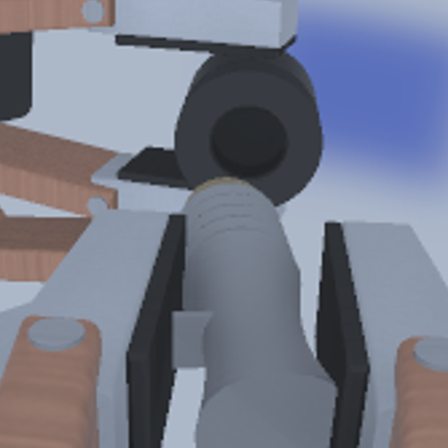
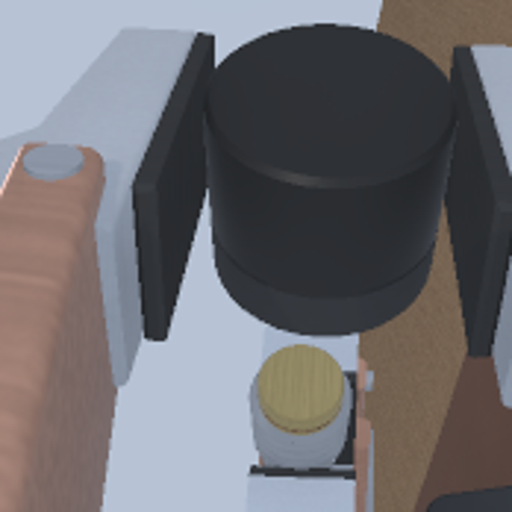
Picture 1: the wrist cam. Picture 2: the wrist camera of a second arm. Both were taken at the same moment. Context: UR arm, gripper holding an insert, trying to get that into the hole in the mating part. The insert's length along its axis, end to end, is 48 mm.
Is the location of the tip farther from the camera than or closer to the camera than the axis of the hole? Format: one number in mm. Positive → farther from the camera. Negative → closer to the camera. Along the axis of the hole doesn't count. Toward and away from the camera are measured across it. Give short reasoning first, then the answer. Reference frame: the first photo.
The first photo: tip at [224, 214], hole at [248, 143]
The second photo: tip at [301, 381], hole at [323, 248]
Let g be the gap along the axis, d the offset away from the first photo's camera, and s the offset to the right in the first photo
s ≈ -2.6 mm
In the first photo it looks 10.6 mm out along the axis: 0.33 g + 0.94 d + 0.03 s = 10.6
In the second photo it looks 18.9 mm out along the axis: 0.66 g + 0.05 d - 0.75 s = 18.9
Solving: g = 25.5 mm, d = 2.4 mm
Answer: 2.4
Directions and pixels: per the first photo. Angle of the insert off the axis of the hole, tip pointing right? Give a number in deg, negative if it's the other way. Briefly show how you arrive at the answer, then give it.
Tip at [224, 214]
30 mm back along its center line: [249, 327]
If it were straight, that would be at [208, 325]
The difference has a component of 41.0 px right
At about 8.92 px/mm, that's 41.0 / 8.92 = 4.6 mm
Its rear end leans asin(4.6 / 30) = 9° that way, so its tip points left
Answer: -9
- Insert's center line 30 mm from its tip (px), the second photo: [299, 449]
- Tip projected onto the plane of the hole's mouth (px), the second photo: [304, 265]
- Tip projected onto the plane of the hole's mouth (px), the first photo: [232, 153]
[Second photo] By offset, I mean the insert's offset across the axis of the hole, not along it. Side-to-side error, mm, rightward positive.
-2.1 mm
